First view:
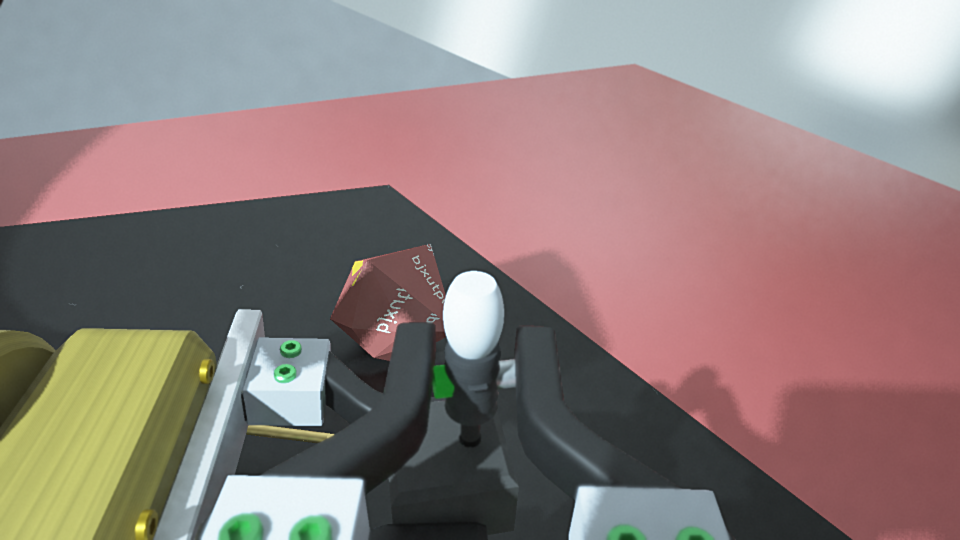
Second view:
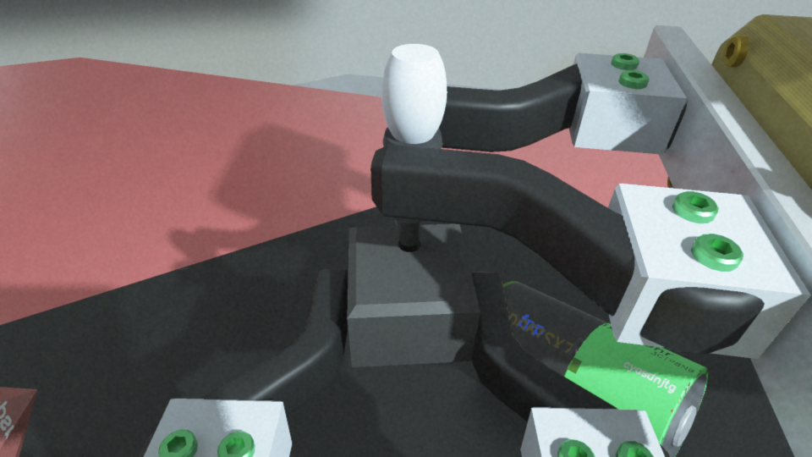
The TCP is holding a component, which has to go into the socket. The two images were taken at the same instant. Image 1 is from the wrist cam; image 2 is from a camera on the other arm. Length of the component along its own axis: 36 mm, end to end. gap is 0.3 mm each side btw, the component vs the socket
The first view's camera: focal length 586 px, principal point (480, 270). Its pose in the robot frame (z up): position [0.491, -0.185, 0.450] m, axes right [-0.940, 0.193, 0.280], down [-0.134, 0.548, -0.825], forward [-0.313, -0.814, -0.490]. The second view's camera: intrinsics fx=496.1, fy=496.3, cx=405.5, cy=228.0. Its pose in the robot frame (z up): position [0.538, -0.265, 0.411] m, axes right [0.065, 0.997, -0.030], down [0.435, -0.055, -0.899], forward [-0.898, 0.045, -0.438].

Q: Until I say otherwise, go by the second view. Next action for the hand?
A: It's lined up and straight, so push it straight in.
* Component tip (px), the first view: (470, 434)
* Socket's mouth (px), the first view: (470, 438)
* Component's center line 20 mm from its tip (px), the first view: (472, 359)
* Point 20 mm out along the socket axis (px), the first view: (472, 363)
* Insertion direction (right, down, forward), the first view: [-0.03, 0.81, 0.58]
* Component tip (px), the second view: (409, 239)
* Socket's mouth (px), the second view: (409, 244)
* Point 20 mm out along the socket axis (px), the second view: (412, 155)
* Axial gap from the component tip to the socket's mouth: 1.1 mm
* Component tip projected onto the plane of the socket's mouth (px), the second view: (409, 244)
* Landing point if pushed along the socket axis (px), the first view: (470, 438)

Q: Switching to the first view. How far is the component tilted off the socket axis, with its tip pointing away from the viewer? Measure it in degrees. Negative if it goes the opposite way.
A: 0
